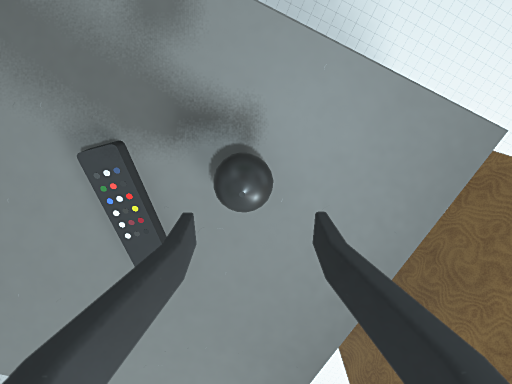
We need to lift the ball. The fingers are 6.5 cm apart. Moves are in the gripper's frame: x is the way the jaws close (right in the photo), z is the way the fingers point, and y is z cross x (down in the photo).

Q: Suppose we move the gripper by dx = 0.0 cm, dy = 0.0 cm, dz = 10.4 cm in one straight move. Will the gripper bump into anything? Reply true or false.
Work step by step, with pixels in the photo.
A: Path of the gripper's tip: [254, 229] to [254, 169]
Height above the table: 17.4 cm to 7.0 cm
Nothing is in the way.
Answer: false

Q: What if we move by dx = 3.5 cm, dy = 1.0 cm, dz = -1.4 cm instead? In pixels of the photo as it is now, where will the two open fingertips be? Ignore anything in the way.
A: [258, 259] and [384, 258]

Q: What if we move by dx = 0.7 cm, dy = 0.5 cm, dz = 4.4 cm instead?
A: [218, 202] and [311, 202]

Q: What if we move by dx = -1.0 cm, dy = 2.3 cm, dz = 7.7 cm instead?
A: [204, 206] and [281, 205]

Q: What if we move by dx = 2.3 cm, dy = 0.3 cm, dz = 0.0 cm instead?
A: [238, 233] and [355, 232]
